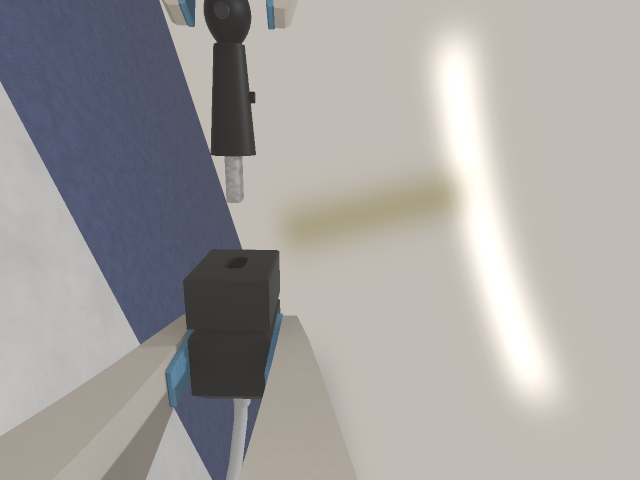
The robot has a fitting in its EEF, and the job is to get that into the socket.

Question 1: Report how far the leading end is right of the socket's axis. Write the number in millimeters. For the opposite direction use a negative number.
0.3
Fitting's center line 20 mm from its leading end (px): [230, 84]
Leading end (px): [235, 200]

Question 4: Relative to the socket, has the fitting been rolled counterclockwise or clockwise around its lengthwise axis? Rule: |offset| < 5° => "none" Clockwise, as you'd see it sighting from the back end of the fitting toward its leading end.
none
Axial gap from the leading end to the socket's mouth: 11.2 mm

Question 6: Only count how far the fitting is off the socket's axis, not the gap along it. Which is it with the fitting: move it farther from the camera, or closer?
Move it closer to the camera, 2.2 mm.

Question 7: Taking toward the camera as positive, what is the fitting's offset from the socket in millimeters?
-2.2 mm
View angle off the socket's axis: 72°
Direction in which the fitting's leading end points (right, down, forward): [-0.01, 0.97, 0.26]
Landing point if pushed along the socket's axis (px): [237, 258]
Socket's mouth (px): [236, 262]
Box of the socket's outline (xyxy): [224, 256, 247, 268]
